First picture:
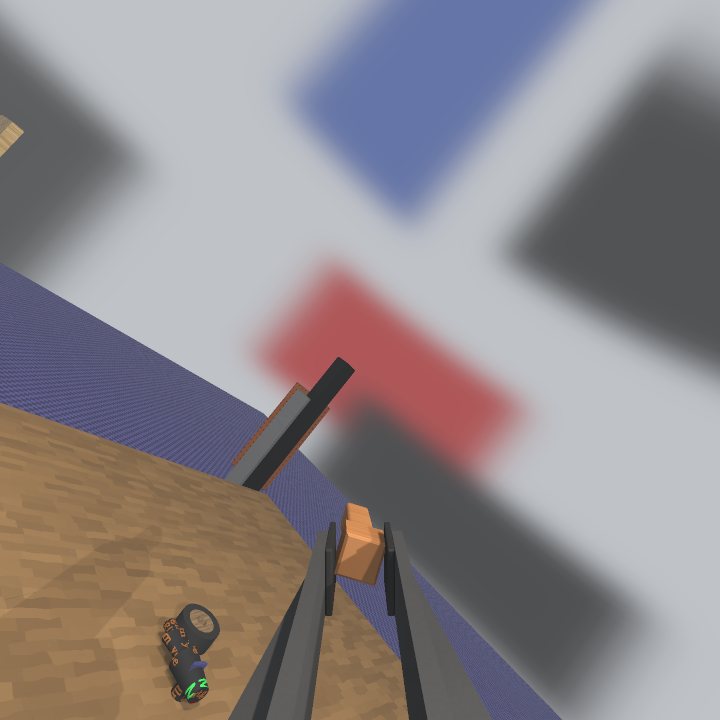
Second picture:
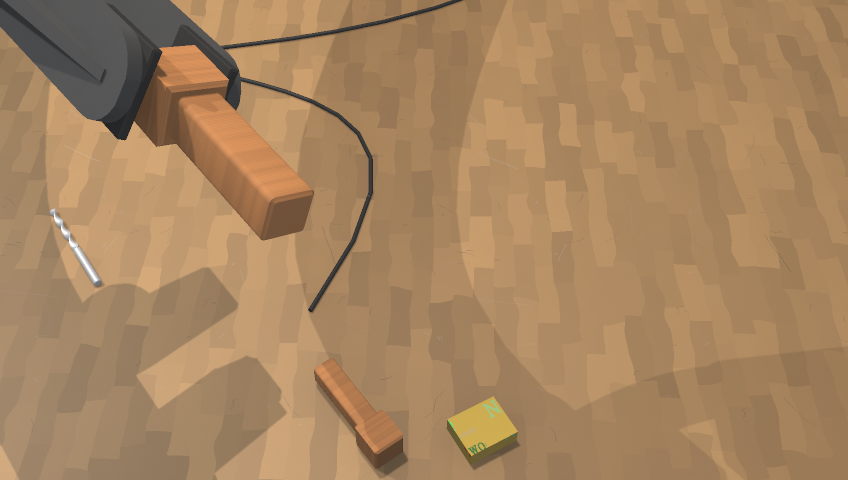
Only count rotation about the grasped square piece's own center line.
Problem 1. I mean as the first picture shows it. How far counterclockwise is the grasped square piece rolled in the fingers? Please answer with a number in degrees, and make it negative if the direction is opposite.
-17
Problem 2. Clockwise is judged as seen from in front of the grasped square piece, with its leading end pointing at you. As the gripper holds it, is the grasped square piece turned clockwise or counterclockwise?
Counterclockwise
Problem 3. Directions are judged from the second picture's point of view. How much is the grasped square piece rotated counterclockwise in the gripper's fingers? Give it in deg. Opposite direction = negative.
17
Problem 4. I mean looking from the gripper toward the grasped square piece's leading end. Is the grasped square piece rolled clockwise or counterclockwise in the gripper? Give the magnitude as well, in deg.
17° clockwise
